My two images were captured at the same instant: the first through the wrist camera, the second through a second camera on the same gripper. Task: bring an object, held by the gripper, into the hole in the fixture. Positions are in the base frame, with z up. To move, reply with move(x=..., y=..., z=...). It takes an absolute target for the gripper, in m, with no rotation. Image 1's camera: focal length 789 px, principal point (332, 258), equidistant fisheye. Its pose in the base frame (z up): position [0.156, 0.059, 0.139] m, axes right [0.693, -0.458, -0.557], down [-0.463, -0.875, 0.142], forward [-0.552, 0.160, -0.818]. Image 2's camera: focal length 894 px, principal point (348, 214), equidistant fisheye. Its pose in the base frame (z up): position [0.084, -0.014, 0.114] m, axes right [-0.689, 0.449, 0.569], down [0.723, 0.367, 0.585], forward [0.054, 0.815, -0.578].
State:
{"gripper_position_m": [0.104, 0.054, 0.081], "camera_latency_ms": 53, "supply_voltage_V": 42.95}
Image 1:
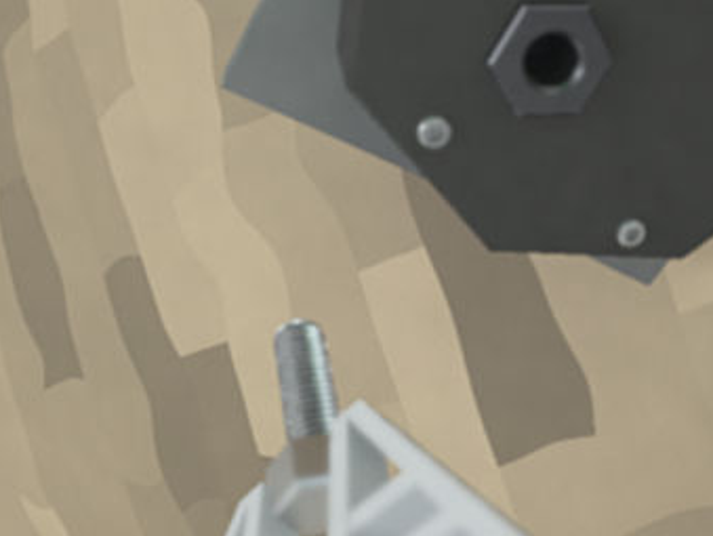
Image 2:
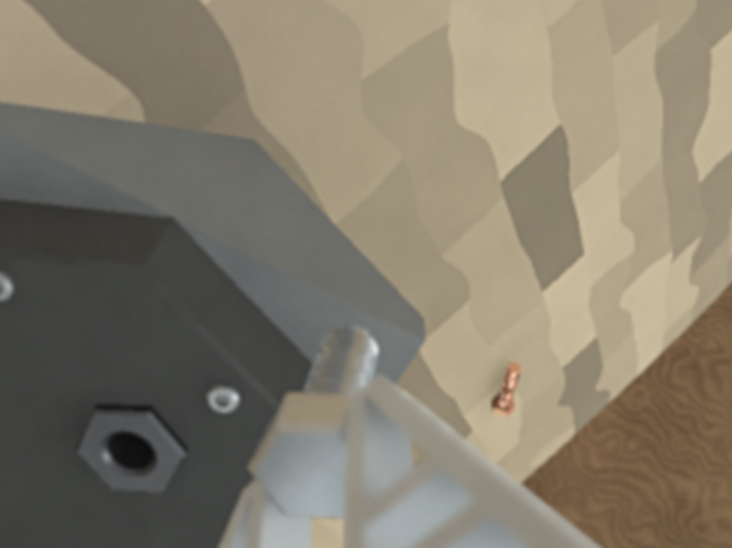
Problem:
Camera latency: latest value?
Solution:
53 ms
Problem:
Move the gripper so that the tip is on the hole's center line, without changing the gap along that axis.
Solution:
move(x=0.144, y=0.059, z=0.071)
